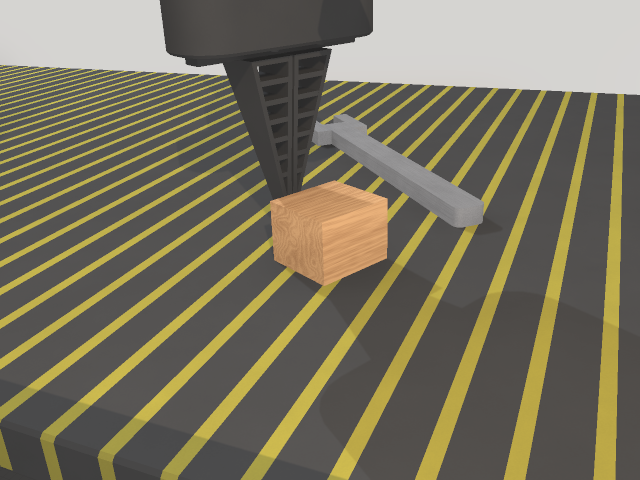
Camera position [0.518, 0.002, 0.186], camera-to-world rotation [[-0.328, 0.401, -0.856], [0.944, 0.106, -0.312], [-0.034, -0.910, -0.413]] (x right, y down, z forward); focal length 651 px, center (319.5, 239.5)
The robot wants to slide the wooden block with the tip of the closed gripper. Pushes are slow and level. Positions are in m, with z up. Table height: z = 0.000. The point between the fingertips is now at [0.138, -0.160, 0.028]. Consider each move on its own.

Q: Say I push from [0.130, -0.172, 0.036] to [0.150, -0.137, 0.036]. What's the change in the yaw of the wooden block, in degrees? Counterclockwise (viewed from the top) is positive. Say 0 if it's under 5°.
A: 0

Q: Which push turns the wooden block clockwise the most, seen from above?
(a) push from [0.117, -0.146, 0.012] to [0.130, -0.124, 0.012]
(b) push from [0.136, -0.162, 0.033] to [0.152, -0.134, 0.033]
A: (a)

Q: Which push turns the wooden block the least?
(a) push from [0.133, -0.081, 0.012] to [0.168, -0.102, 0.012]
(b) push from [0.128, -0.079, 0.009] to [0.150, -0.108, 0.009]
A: (b)

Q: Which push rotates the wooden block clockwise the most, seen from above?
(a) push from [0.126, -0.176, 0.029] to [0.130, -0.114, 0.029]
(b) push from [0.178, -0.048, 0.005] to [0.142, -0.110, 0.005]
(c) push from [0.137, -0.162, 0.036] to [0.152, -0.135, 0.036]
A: (a)

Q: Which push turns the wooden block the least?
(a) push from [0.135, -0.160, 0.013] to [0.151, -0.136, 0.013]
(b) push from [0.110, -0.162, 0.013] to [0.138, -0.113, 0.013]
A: (a)
